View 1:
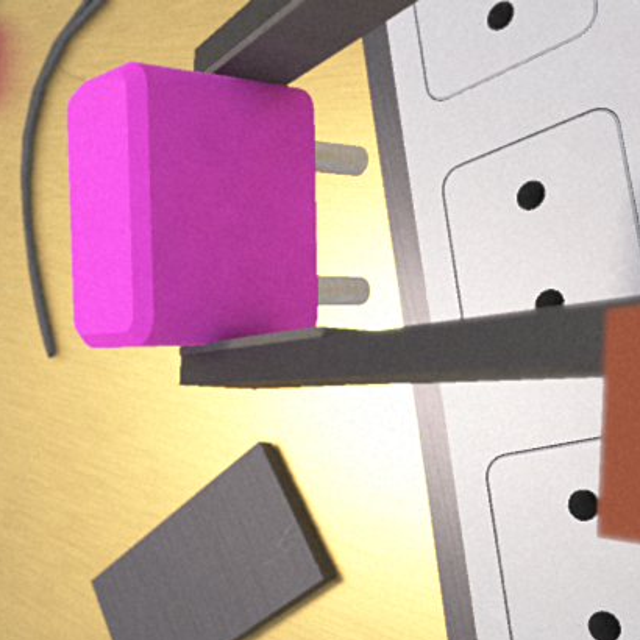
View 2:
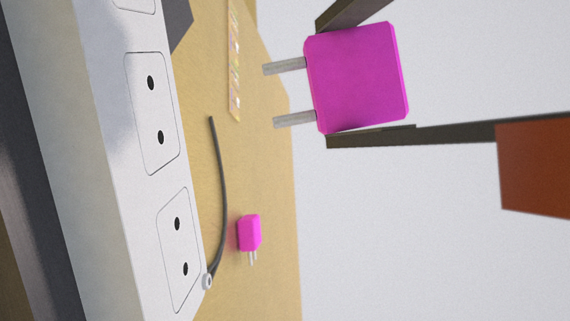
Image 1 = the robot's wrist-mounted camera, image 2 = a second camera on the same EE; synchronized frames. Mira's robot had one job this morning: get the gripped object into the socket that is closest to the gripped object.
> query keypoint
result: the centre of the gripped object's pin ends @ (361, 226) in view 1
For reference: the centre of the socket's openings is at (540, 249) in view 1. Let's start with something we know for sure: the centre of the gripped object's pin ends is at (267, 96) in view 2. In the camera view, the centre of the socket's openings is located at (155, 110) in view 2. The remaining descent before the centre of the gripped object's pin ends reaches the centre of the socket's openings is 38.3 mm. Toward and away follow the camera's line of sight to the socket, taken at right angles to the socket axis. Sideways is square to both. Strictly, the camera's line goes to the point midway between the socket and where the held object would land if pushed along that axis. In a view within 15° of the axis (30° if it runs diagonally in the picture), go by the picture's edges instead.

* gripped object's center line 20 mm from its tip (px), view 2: (323, 86)

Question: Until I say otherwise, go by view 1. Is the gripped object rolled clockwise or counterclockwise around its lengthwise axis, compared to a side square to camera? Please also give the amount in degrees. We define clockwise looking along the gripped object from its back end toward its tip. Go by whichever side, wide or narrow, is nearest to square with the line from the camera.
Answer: 10° counterclockwise

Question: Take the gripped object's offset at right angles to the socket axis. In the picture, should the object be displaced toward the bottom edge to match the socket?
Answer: No

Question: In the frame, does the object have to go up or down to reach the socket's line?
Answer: It has to go up in the frame.
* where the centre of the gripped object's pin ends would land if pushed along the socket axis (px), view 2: (164, 106)
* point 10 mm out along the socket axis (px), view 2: (183, 107)
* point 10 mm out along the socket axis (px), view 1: (509, 239)

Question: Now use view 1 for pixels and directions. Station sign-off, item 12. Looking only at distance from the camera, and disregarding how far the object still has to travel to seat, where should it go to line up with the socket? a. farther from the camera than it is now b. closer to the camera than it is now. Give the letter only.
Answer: b
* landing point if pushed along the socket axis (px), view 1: (495, 265)

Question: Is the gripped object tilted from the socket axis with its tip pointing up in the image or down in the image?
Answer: up

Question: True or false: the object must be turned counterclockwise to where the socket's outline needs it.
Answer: True

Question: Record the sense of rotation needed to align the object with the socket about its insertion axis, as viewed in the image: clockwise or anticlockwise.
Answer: anticlockwise
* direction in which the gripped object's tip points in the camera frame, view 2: [-0.98, 0.19, 0.00]

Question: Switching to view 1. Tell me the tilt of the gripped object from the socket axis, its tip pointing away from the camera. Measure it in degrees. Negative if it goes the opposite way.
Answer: -4

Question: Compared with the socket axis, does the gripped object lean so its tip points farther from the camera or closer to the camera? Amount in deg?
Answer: 4° closer
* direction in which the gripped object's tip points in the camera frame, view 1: [0.84, -0.05, 0.55]
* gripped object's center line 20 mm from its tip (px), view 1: (258, 220)

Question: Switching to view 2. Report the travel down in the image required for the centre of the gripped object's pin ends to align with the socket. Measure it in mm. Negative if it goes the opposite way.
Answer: 1.1

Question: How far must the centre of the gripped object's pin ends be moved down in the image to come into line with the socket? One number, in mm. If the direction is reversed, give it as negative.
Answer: 1.1

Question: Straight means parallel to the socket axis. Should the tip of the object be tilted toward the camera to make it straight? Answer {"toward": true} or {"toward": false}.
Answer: {"toward": false}

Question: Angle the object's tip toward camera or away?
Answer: away
